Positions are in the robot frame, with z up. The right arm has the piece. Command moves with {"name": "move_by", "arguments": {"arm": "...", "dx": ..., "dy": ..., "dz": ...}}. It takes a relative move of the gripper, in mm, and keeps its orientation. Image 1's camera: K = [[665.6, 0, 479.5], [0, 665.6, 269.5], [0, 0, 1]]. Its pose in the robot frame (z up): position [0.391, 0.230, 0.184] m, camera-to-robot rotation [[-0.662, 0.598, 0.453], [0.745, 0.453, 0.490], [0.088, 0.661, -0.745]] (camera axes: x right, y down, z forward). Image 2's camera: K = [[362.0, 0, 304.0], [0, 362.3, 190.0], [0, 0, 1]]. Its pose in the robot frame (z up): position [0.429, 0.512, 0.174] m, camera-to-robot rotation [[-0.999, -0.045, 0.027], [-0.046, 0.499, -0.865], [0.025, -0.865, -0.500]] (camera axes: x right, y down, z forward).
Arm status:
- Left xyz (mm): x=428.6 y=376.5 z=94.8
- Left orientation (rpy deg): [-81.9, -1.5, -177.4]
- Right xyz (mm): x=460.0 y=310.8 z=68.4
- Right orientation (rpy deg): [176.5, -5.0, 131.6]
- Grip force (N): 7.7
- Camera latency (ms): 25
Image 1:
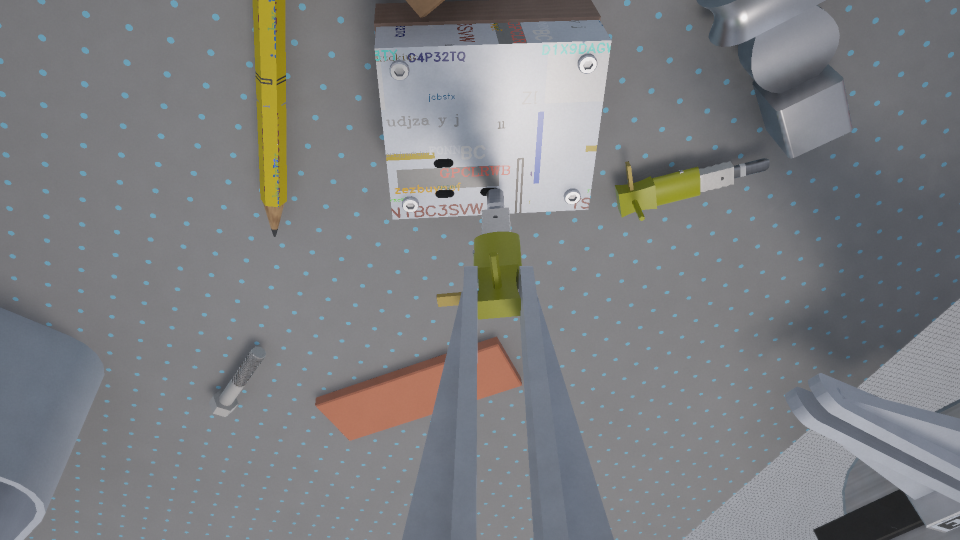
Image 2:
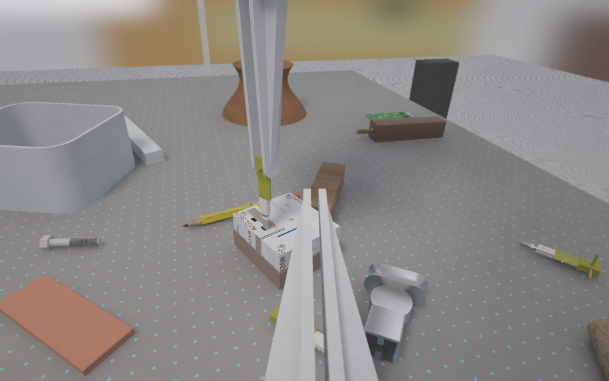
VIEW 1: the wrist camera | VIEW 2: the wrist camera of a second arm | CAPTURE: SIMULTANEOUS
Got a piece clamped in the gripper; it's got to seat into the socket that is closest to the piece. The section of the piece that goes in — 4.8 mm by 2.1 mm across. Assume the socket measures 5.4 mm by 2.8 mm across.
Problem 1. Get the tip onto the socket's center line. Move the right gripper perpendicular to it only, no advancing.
{"name": "move_by", "arguments": {"arm": "right", "dx": 1.3, "dy": -0.9, "dz": 0.0}}
